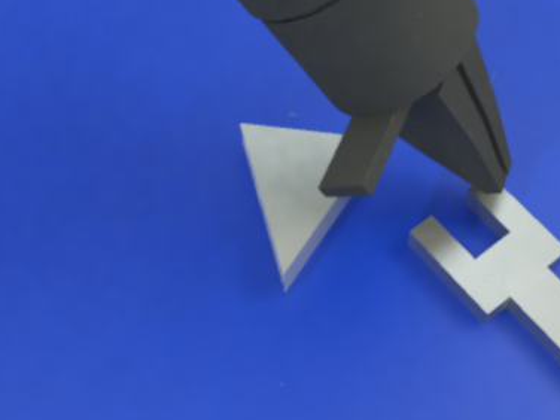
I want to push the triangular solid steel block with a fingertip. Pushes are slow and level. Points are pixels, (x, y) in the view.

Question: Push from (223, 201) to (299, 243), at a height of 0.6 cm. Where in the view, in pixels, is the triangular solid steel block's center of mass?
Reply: (301, 186)

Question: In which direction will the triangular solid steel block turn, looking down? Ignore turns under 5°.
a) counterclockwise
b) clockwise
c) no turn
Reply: a
